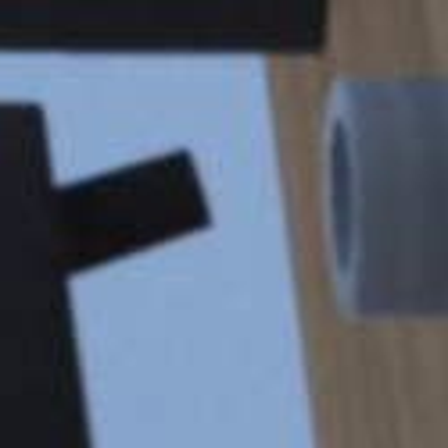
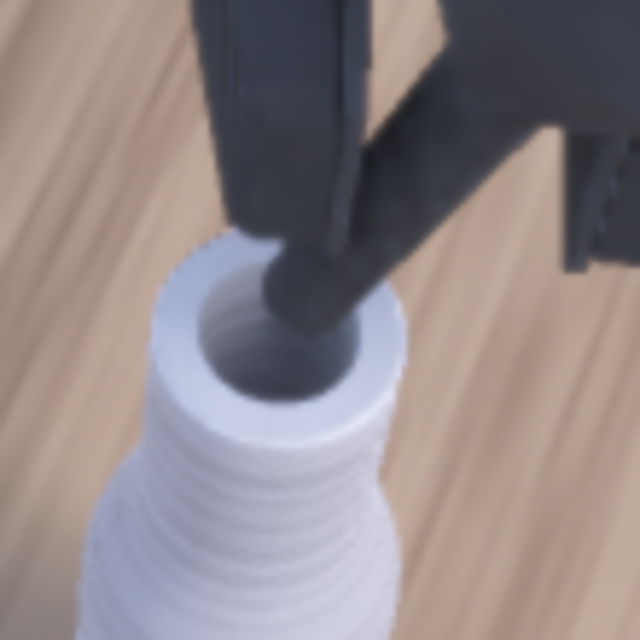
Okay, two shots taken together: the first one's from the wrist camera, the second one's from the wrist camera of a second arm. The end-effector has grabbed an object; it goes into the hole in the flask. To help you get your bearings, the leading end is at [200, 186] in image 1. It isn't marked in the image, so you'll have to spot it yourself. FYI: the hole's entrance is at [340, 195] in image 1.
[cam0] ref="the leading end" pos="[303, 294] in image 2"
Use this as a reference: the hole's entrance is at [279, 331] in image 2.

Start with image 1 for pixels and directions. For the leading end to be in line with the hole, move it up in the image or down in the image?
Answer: down

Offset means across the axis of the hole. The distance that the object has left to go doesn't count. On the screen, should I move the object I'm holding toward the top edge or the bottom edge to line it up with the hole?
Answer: bottom

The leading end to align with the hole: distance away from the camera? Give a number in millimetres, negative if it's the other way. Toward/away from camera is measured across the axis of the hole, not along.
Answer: -3.0

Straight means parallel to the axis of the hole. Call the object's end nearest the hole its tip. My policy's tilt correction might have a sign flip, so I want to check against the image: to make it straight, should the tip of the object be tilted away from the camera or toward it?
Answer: The tip should be tilted away from the camera.

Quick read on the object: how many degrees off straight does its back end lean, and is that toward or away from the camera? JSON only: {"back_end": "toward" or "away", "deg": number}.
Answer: {"back_end": "away", "deg": 9.6}

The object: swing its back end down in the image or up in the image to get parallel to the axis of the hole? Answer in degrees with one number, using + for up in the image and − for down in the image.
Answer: +17.2

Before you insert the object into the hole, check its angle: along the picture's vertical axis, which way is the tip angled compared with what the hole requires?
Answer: Up

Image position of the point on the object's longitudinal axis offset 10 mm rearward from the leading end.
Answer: [77, 227]

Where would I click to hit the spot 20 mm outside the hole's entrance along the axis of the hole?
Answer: [78, 197]

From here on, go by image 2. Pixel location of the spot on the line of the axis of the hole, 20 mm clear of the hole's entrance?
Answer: [303, 181]

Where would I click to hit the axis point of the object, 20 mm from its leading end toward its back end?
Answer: [438, 145]

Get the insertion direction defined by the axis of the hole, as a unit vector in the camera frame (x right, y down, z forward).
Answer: [-0.01, 0.47, 0.88]

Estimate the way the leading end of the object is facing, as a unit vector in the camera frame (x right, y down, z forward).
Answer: [-0.34, 0.43, 0.84]

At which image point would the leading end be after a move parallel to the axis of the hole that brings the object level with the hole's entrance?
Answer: [290, 368]

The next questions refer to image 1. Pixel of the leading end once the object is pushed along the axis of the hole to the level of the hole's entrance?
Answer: [334, 185]
